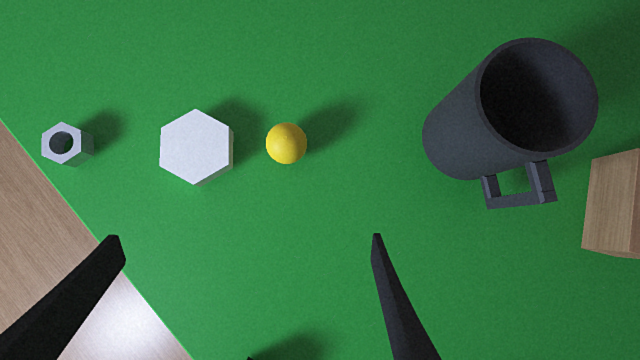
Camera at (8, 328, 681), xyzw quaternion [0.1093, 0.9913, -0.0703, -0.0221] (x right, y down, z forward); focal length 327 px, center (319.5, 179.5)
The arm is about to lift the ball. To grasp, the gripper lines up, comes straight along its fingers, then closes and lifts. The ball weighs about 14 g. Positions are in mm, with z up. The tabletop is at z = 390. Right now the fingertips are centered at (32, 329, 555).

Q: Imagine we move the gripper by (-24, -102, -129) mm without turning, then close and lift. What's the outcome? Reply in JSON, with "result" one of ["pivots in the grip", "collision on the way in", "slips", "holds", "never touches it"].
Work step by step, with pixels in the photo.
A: Open fingertips: (226, 105) and (340, 106)
Their height above the table: 36 mm
Way in: clear.
Between the pads: nothing. They close 7 mm to the side of it.
Answer: {"result": "never touches it"}

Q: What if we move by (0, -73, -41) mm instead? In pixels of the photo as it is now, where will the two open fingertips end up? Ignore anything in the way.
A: (148, 104) and (324, 105)

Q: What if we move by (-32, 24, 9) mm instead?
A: (211, 299) and (481, 296)
